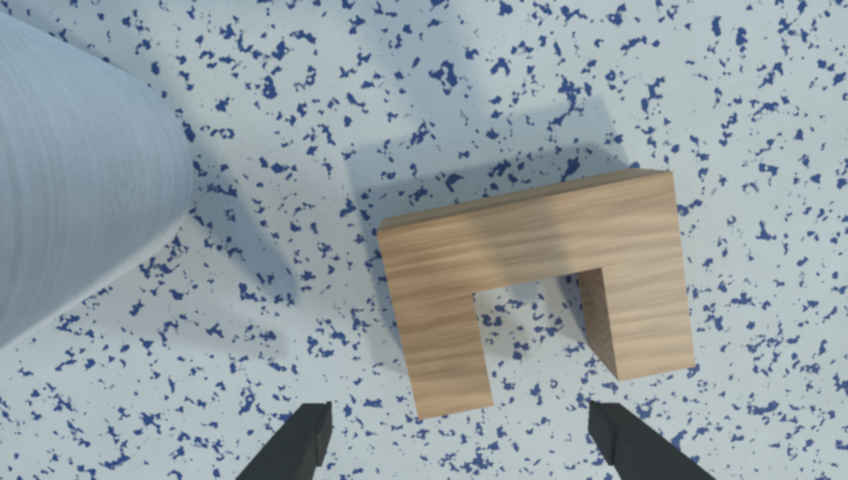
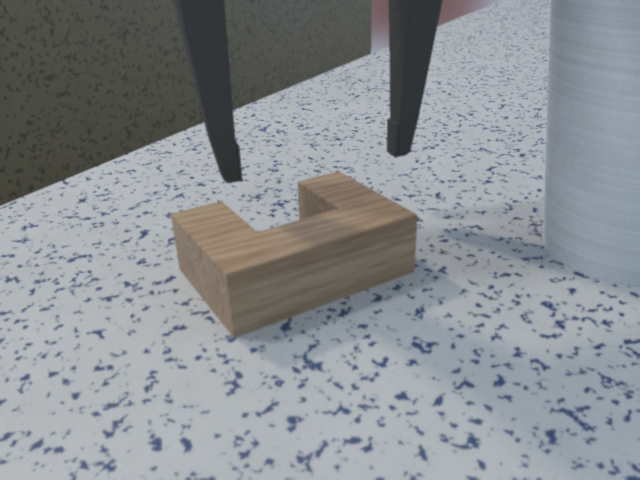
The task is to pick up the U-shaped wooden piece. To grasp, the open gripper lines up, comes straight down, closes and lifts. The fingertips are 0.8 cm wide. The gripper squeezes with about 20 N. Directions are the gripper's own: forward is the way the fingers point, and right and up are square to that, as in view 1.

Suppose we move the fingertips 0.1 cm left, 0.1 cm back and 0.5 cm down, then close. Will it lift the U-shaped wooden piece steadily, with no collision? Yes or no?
No

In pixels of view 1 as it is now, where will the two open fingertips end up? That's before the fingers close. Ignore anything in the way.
[330, 436] and [585, 436]

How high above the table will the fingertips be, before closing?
2.9 cm

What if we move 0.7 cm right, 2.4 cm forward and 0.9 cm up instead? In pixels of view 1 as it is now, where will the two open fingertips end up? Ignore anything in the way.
[371, 345] and [587, 344]
